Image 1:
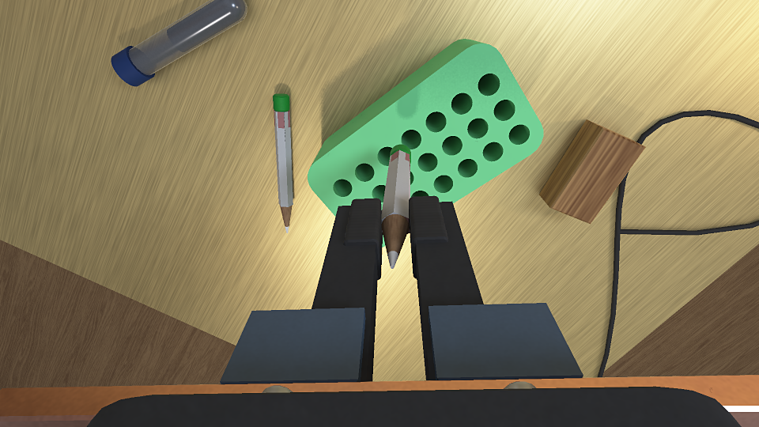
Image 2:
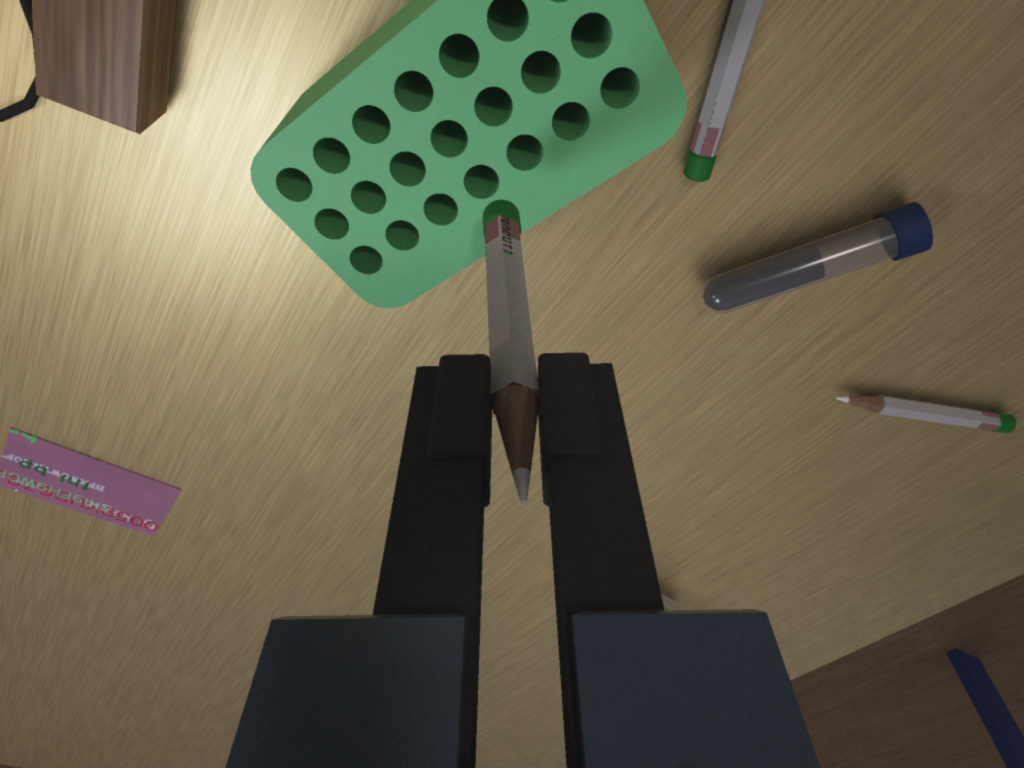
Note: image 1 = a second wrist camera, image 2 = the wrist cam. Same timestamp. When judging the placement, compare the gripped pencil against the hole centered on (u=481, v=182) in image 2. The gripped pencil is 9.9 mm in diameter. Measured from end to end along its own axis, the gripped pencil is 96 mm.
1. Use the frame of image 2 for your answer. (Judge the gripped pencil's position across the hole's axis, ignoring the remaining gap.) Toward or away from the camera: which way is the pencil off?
Toward the camera
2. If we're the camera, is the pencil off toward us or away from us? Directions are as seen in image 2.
toward us
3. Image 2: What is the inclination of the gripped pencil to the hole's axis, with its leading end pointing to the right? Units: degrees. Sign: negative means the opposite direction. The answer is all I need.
-2
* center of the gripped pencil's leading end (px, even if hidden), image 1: [400, 154]
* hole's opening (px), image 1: [411, 139]
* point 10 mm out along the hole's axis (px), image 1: [412, 145]
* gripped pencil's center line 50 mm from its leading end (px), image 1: [397, 196]
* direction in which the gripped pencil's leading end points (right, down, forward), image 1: [0.07, -0.44, 0.90]
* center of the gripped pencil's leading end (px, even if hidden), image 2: [500, 215]
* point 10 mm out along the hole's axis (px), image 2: [480, 197]
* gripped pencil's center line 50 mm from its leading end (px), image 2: [509, 325]
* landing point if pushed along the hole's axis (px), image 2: [501, 180]
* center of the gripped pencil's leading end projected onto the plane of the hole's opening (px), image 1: [399, 141]
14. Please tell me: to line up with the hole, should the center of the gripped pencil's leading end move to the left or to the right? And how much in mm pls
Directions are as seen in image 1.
right, 5.9 mm
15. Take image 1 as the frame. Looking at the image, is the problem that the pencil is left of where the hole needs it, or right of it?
It's left of it.
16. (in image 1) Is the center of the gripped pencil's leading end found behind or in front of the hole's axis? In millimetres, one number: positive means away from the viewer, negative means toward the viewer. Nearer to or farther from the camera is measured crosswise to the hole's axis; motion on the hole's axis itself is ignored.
0.0
